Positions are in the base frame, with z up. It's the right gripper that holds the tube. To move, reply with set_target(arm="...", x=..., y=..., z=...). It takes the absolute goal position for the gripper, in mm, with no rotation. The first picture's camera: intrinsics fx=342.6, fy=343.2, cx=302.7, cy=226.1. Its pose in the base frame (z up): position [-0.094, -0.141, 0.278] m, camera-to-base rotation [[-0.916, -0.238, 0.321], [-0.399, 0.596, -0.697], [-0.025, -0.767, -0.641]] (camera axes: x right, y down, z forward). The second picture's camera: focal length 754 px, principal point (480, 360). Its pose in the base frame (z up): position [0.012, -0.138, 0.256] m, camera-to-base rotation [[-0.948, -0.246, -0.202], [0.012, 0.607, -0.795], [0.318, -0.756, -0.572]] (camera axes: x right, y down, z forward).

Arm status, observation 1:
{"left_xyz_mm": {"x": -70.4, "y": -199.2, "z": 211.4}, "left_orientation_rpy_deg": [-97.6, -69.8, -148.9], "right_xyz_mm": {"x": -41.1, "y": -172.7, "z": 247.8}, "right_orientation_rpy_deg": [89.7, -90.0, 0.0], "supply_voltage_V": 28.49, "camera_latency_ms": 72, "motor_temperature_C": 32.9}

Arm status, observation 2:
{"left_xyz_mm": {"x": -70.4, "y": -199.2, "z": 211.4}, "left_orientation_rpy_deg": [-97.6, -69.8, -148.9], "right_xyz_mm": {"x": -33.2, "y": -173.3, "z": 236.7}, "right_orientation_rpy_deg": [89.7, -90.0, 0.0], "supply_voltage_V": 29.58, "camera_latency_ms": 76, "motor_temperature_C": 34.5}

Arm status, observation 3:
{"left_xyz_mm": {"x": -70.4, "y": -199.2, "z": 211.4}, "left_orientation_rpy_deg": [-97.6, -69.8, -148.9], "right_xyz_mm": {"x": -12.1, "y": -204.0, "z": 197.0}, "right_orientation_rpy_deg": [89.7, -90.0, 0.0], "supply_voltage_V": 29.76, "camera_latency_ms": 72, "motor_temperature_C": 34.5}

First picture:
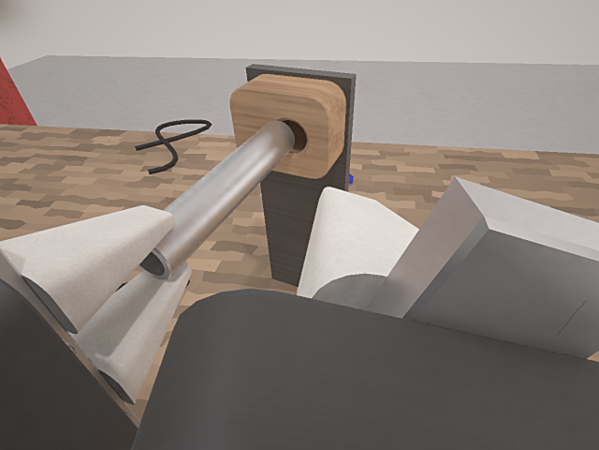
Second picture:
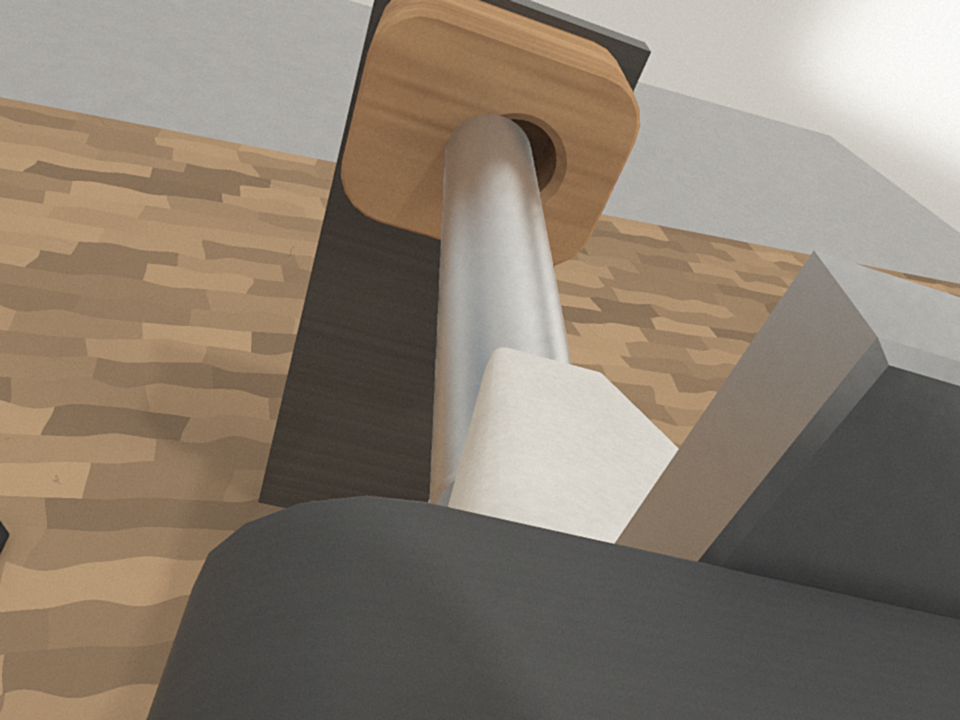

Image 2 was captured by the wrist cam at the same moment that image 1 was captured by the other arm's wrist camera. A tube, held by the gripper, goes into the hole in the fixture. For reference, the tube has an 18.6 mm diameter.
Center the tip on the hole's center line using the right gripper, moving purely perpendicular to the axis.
set_target(arm="right", x=-18.0, y=-204.0, z=196.9)
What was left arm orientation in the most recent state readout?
[-97.6, -69.8, -148.9]
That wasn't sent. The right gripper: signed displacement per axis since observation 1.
{"x": 29.0, "y": -31.3, "z": -50.8}
